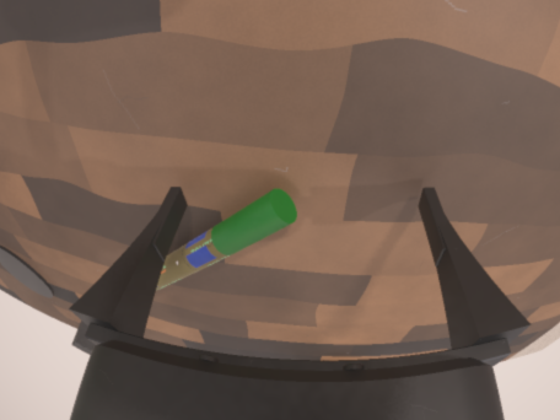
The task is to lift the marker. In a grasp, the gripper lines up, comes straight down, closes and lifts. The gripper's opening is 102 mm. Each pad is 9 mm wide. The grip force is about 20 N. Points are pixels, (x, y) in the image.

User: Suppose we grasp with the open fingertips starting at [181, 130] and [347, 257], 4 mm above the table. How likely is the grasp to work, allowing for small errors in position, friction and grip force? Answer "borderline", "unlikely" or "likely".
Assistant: likely
